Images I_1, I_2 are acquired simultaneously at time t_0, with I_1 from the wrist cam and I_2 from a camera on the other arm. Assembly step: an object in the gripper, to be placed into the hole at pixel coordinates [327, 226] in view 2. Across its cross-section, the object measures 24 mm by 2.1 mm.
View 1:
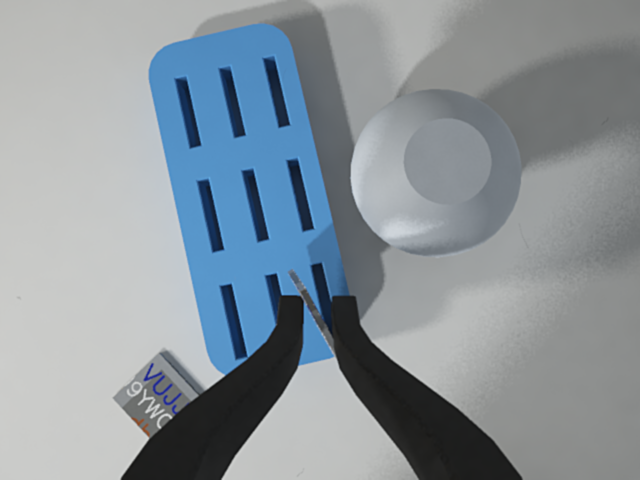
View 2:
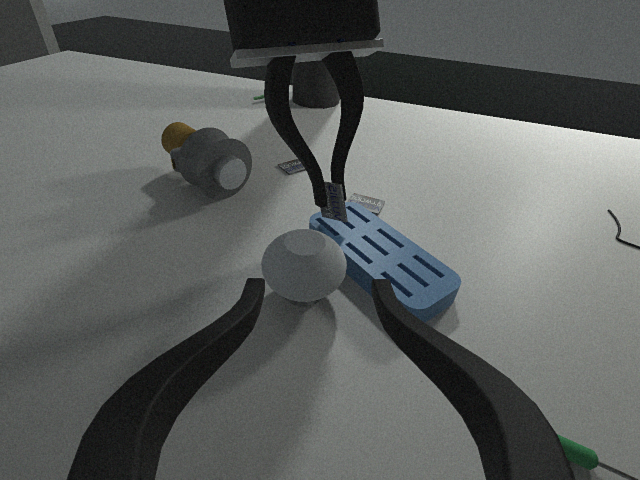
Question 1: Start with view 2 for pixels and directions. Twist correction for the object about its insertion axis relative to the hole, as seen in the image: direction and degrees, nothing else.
clockwise 16°
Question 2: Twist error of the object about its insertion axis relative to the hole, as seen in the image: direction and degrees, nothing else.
counterclockwise 16°
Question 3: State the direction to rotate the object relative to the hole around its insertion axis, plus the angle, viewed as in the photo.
clockwise, 16°
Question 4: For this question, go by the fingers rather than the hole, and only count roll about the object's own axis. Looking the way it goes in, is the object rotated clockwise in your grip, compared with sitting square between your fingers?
No
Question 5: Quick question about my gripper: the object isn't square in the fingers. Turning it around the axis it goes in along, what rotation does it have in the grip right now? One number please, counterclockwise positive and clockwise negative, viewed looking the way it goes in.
29°
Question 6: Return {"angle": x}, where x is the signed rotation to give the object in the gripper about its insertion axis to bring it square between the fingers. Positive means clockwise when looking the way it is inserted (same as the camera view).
{"angle": 29}
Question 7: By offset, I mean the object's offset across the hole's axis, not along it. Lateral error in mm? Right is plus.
5.4 mm
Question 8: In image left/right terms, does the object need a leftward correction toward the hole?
Yes
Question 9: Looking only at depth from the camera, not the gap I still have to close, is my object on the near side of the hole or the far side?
It's on the far side.
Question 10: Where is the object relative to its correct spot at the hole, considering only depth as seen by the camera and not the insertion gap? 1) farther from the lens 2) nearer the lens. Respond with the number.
1
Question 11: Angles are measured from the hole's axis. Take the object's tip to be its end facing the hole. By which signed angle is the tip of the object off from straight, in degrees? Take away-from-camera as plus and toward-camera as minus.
-4°
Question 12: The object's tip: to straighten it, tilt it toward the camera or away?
Away, by 4°.
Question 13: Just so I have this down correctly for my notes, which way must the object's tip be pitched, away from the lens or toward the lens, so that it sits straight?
Away
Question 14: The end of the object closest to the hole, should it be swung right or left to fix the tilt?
It should be swung left.
